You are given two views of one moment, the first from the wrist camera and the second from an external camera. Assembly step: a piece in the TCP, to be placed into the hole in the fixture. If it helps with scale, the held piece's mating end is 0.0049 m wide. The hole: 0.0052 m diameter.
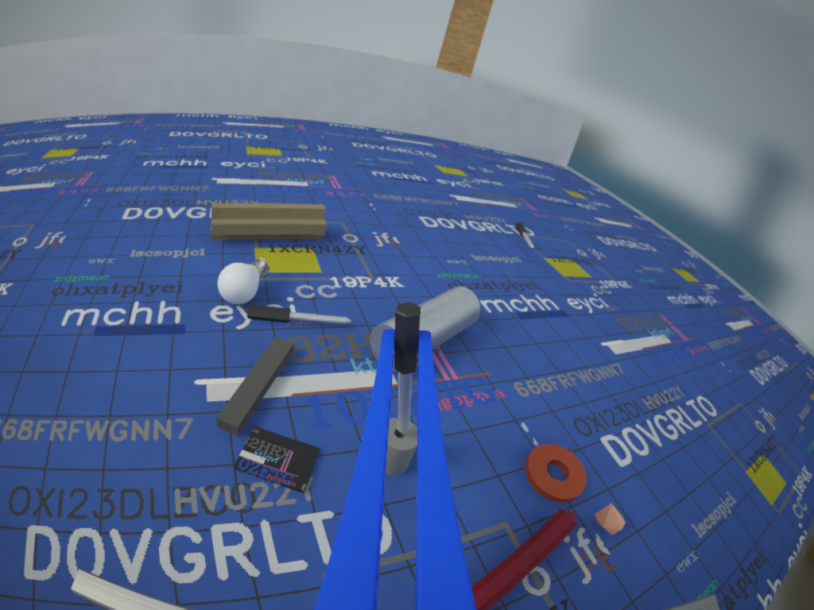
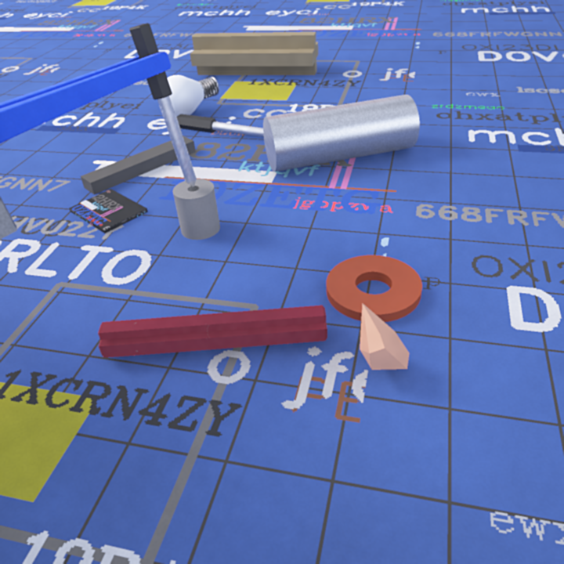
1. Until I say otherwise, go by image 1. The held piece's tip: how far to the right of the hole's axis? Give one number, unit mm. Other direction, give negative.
1.1
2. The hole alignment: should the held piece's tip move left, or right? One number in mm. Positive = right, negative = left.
-1.1
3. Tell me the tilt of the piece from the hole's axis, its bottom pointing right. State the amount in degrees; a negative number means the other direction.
11.6
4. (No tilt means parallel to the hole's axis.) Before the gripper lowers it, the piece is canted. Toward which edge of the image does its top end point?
Left
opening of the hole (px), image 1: (400, 433)
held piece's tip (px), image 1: (403, 432)
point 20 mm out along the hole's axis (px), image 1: (411, 403)
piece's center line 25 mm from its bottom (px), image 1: (404, 392)
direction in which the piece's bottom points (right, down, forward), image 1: [-0.03, 0.83, 0.56]
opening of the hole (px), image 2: (193, 188)
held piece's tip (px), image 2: (193, 186)
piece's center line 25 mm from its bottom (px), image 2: (173, 128)
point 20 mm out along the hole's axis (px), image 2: (185, 144)
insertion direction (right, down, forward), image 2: [0.06, 0.78, 0.62]
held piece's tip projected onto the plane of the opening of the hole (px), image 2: (193, 189)
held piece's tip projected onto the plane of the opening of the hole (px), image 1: (402, 435)
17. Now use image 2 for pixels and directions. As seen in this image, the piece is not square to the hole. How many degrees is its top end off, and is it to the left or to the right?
7.8 degrees, to the left
